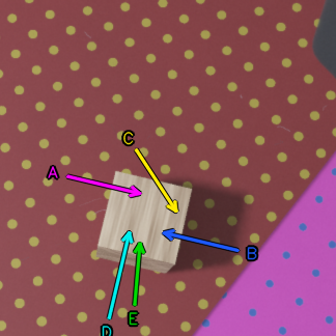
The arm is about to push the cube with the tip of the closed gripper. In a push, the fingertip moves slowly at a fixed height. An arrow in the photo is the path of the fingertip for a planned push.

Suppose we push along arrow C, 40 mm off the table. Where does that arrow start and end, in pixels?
From [136, 150] to [176, 210]

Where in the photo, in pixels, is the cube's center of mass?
[141, 224]

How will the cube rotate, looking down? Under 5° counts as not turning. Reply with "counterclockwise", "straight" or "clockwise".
clockwise
